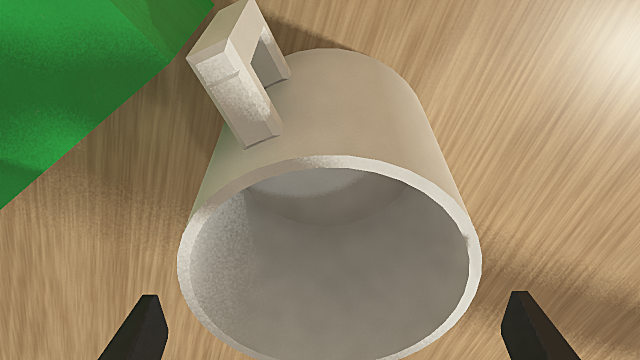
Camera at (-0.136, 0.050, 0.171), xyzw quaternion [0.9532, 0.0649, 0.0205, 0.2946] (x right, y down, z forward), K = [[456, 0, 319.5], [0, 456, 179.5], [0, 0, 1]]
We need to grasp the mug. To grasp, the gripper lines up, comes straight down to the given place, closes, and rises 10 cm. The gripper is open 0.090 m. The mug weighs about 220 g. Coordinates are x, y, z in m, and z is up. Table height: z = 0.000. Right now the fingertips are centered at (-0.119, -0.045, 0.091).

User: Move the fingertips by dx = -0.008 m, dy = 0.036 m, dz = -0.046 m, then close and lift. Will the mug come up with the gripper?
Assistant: Yes.

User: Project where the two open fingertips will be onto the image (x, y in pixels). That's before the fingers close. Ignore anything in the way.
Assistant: (174, 108) and (473, 104)

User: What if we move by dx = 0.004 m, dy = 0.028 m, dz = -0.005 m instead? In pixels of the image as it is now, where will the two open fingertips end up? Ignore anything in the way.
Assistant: (179, 220) and (557, 215)

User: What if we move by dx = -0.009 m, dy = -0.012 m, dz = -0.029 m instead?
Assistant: (163, 264) and (437, 261)

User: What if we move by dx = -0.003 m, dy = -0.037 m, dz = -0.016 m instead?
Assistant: (174, 345) and (441, 342)
